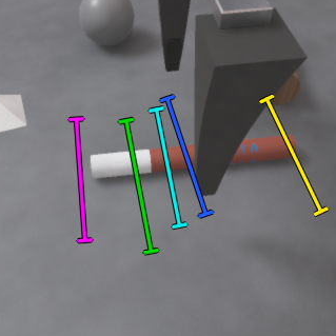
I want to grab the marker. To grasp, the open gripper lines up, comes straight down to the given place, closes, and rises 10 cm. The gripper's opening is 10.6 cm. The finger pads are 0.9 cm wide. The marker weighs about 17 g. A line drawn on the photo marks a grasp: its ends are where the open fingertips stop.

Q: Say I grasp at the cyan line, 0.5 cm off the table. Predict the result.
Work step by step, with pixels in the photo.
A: Open fingertips: [156, 109] and [179, 225]
Way in: clear.
The fingers overlap it by 1.1 cm from their tips.
Width at the pads: 1.5 cm
Once gripped, the pads press on it head-on.
Weight: about 17 g
Center of mass: [192, 156], 1.8 cm horizontally from the middle of where it's gripped
The pads can hold that.
Answer: It's held firmly, and lifts cleanly.
